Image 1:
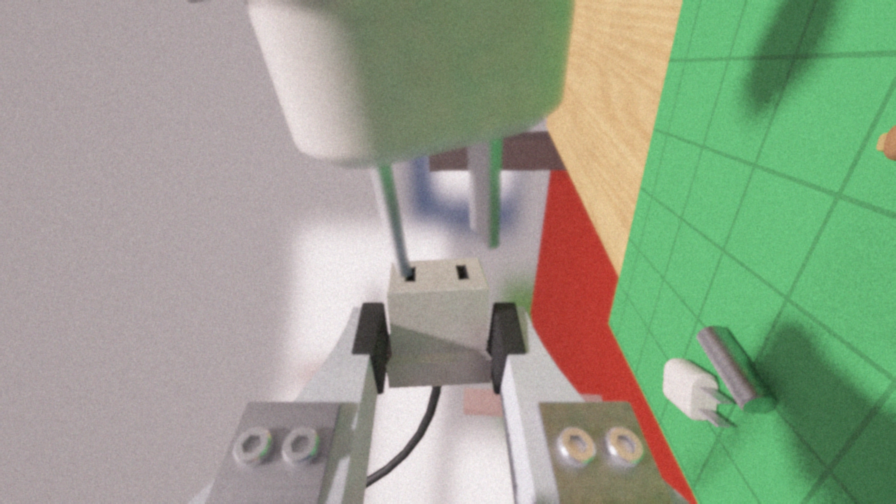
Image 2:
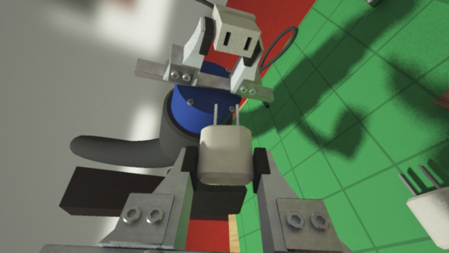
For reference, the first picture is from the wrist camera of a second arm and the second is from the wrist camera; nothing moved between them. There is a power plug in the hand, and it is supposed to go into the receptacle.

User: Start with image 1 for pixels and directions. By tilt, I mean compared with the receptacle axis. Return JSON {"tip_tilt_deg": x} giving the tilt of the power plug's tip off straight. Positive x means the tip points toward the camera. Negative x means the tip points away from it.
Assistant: {"tip_tilt_deg": -13}
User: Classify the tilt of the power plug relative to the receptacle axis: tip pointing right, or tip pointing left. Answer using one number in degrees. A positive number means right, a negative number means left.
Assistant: 4
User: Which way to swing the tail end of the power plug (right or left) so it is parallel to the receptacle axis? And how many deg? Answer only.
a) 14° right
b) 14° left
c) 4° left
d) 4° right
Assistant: d
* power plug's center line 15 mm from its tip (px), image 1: [432, 148]
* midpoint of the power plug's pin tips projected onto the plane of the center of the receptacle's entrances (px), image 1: [444, 365]
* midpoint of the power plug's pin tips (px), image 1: [443, 250]
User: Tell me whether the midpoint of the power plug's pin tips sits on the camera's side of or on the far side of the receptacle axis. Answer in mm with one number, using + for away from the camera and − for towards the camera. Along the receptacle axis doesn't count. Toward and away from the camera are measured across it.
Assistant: -31.4
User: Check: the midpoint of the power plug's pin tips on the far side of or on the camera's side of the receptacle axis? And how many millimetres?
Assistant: 31.4 mm to the camera's side
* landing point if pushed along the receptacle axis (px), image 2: [222, 87]
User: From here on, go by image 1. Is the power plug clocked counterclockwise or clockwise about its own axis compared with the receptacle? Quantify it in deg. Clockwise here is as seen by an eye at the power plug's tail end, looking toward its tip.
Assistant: 16° counterclockwise
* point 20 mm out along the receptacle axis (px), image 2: [244, 58]
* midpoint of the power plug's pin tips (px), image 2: [226, 107]
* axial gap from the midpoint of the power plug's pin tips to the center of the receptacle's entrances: 21.1 mm
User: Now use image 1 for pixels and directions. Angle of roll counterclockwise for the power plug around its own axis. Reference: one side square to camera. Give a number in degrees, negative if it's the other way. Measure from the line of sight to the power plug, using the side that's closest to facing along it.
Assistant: 17
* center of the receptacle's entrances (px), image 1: [436, 273]
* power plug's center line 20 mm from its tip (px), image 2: [226, 135]
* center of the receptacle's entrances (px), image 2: [237, 41]
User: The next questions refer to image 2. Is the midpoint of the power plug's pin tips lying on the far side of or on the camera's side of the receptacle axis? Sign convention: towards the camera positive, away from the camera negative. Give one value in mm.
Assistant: -26.6
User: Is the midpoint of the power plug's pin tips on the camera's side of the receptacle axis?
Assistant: no
